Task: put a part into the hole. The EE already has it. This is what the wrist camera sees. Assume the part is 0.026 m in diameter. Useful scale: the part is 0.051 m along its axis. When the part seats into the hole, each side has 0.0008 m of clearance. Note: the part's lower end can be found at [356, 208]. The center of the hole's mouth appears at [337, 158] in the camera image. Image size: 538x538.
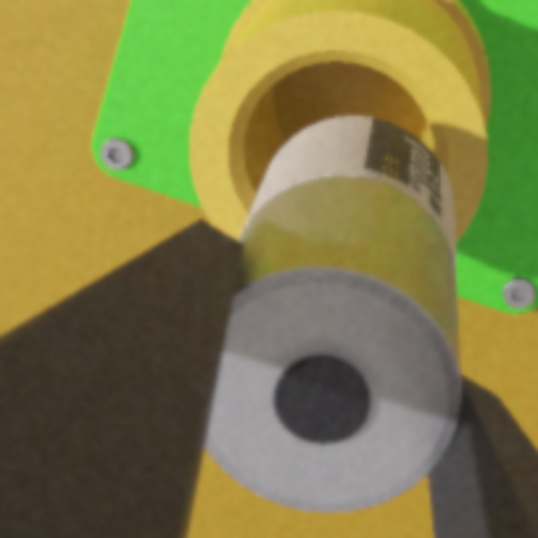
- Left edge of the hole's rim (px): [242, 138]
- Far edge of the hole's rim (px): [318, 245]
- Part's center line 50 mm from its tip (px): [322, 396]
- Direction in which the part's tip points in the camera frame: [0.06, -0.32, 0.94]
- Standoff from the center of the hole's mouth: 11.1 mm
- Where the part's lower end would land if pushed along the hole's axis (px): [361, 180]
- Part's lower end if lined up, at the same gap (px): [330, 184]

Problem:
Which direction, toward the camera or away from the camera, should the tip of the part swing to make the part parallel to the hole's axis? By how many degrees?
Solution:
0.0°

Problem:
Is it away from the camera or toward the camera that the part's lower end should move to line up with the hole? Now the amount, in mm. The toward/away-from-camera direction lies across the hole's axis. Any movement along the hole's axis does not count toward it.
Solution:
Toward, 2.5 mm

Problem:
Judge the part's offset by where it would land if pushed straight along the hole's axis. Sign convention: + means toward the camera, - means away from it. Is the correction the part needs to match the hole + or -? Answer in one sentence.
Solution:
The correction is +.
